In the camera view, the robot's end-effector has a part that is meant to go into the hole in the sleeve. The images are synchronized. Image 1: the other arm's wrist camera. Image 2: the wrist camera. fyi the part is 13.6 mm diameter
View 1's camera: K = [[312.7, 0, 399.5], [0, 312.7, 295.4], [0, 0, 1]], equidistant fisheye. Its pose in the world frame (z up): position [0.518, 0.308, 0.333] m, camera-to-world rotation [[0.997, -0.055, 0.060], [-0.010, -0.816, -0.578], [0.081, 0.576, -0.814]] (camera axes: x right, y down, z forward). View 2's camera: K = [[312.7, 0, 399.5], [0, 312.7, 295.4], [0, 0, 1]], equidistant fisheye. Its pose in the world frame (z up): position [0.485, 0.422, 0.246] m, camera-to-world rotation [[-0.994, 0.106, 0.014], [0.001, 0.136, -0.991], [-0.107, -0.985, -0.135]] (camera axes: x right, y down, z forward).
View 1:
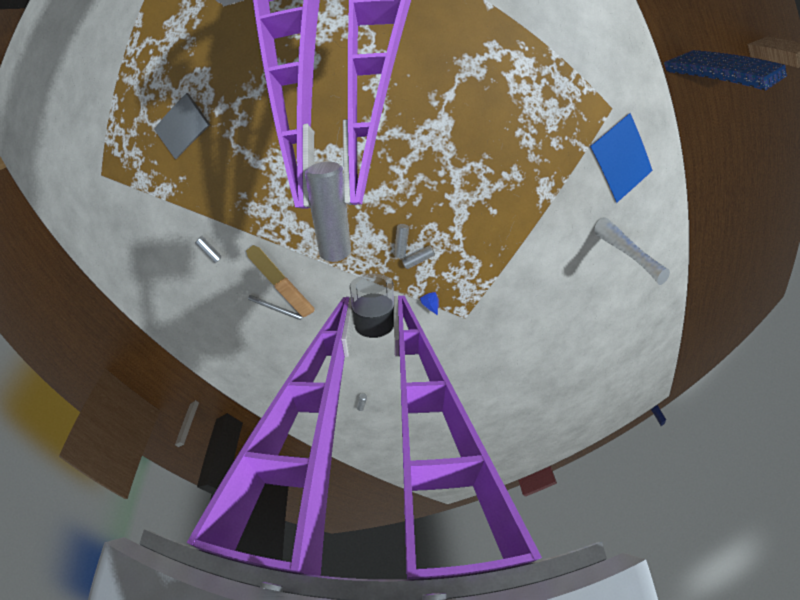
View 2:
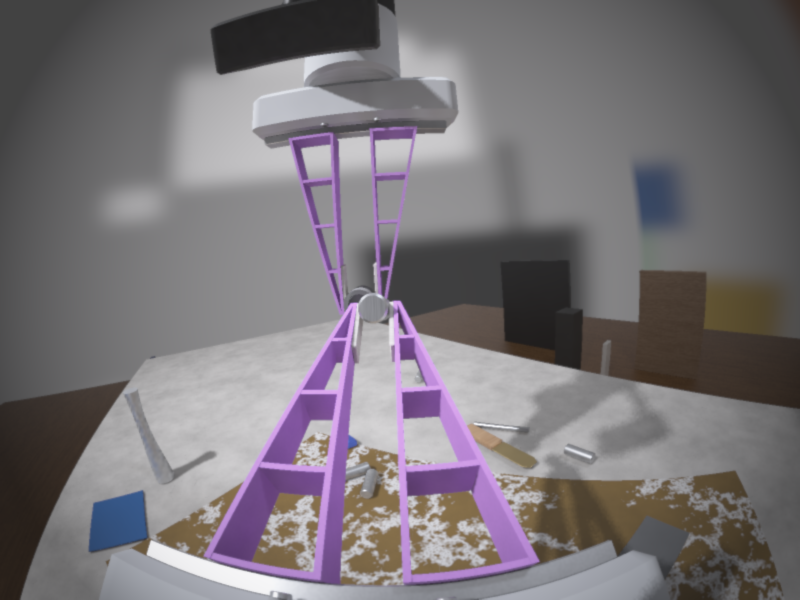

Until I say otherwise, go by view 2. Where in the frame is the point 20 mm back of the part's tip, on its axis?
(376, 308)
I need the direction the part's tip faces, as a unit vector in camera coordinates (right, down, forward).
[0.03, 0.05, 1.00]
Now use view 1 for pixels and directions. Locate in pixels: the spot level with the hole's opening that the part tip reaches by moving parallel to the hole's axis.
(339, 285)
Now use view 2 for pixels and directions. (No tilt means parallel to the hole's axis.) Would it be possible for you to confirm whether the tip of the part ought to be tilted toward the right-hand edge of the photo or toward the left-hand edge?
It ought to be tilted toward the left-hand edge.
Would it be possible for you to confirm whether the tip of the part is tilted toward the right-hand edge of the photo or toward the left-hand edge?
It is tilted toward the right-hand edge.
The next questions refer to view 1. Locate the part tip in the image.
(335, 253)
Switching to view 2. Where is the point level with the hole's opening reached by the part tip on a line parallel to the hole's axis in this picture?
(381, 304)
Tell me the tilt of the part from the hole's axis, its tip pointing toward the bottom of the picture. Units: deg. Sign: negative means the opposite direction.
11
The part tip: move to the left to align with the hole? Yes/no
yes
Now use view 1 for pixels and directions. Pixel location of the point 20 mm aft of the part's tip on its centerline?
(329, 212)
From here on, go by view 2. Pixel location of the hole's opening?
(358, 305)
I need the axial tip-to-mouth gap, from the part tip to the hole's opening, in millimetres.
16.4
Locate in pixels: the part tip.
(380, 309)
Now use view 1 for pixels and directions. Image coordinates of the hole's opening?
(371, 284)
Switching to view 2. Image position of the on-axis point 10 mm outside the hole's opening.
(356, 308)
